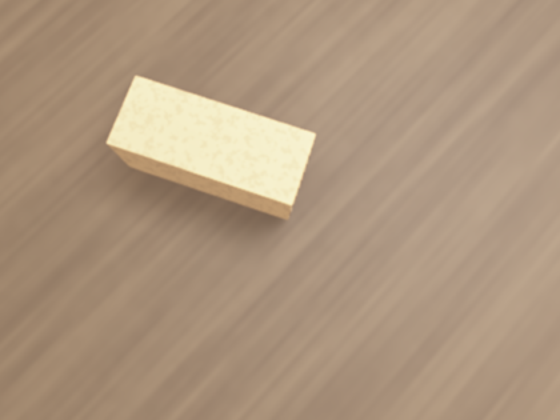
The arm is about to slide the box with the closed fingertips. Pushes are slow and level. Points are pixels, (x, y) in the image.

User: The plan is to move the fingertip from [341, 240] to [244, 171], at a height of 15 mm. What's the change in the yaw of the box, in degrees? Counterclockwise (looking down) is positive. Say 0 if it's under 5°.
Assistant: 0
